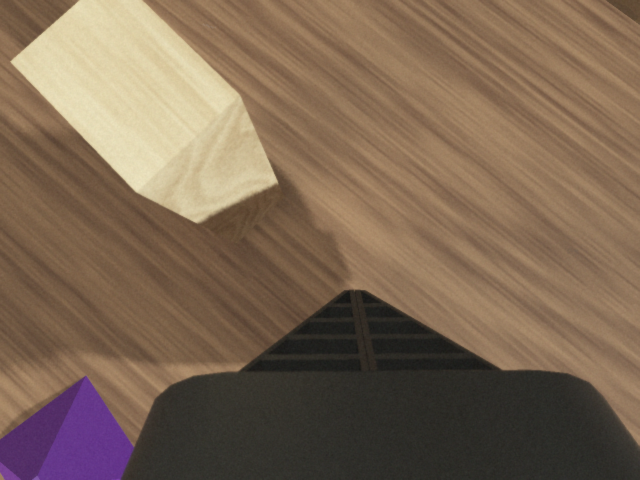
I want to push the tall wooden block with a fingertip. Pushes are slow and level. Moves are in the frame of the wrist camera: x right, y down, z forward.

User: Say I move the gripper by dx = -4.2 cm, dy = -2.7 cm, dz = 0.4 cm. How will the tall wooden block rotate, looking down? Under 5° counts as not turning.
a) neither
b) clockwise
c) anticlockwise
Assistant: b
